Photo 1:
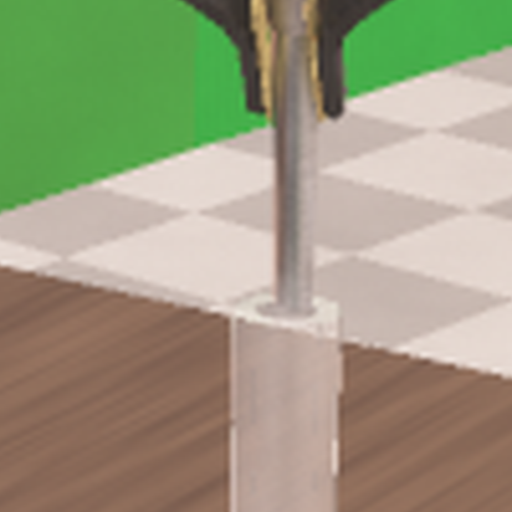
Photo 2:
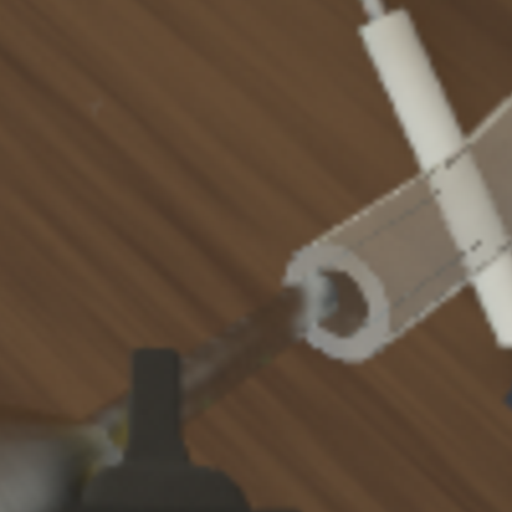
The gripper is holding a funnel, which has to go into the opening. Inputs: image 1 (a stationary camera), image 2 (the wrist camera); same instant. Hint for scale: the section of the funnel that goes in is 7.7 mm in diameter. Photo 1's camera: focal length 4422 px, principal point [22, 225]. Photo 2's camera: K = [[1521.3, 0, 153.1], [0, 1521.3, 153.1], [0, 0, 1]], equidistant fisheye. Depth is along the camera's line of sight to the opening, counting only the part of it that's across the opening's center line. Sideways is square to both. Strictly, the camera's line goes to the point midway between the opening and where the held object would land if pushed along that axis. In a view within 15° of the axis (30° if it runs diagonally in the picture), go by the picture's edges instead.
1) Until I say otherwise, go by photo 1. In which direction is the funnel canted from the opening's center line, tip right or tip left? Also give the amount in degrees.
right, 1°
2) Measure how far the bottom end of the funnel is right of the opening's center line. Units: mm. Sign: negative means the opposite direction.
0.8
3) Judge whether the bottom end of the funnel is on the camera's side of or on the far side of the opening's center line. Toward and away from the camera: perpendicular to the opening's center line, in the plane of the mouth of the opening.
far side
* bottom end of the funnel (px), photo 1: [293, 303]
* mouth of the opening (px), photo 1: [287, 310]
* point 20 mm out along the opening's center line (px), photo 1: [291, 188]
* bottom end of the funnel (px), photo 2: [319, 294]
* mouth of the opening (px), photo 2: [336, 302]
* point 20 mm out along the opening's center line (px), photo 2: [243, 366]
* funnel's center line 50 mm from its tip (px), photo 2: [62, 473]
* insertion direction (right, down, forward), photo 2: [0.65, -0.32, 0.69]
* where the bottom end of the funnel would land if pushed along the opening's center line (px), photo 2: [321, 293]
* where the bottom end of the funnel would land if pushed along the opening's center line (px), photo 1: [293, 305]
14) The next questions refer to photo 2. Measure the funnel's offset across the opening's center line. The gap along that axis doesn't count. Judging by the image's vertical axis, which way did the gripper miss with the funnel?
Up
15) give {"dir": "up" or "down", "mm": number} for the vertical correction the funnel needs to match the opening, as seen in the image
{"dir": "down", "mm": 2.2}
